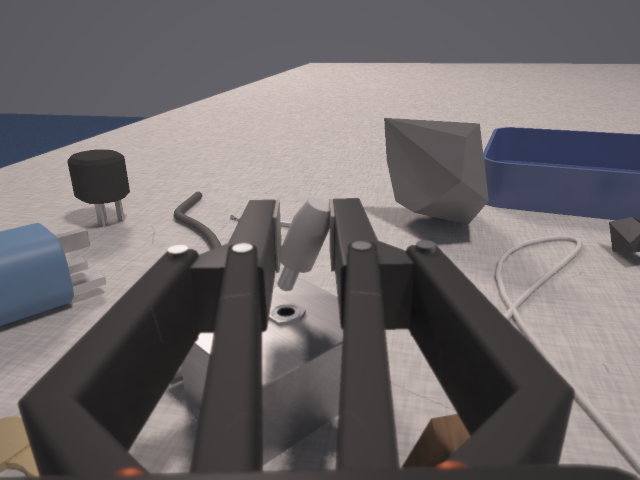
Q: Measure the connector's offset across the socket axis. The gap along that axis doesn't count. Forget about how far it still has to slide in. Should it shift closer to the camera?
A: Yes
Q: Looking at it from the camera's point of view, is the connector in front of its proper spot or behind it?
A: behind
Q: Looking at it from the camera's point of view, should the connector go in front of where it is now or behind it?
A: front
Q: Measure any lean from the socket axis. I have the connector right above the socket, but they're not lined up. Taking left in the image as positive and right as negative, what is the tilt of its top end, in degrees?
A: -21.1°
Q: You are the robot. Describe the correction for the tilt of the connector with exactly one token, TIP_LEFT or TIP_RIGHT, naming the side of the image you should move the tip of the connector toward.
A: TIP_RIGHT
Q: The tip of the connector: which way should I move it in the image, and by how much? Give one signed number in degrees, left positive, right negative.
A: -21.1°
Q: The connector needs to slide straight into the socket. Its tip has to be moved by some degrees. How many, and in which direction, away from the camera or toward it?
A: 8.8 degrees, toward the camera.
